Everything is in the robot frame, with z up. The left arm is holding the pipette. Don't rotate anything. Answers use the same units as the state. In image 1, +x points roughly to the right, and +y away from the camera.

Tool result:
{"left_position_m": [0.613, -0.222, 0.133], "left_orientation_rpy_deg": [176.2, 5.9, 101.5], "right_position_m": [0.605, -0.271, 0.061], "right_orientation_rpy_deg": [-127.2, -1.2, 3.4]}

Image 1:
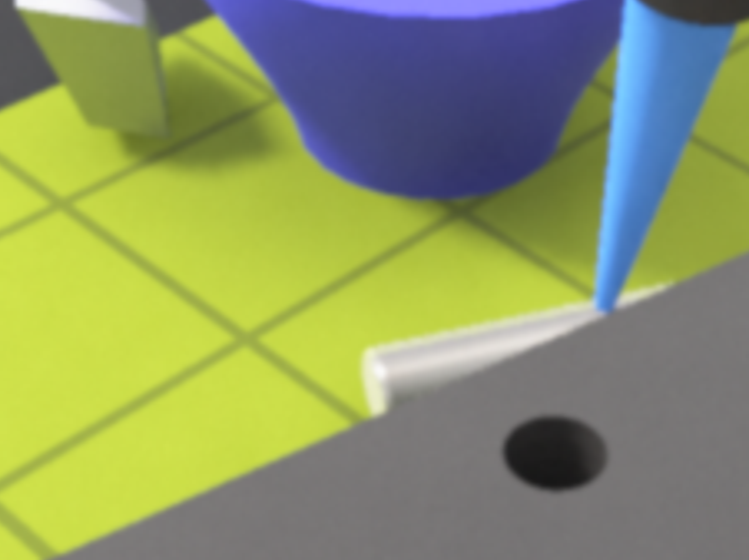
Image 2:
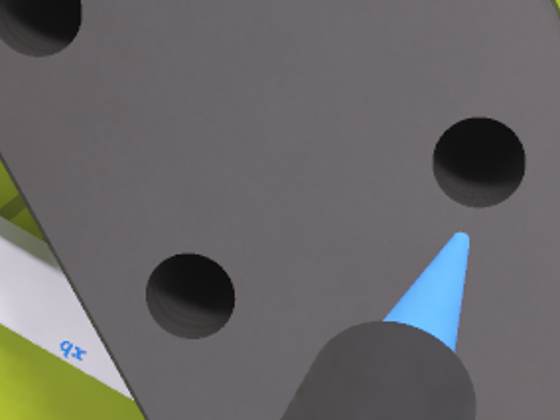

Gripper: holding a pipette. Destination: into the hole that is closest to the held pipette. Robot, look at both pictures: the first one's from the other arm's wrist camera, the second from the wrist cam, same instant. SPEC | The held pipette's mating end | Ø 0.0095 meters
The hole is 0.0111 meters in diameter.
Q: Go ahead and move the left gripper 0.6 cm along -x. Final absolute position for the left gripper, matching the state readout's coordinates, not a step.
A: [0.607, -0.222, 0.133]
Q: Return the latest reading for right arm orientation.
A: [-127.2, -1.2, 3.4]
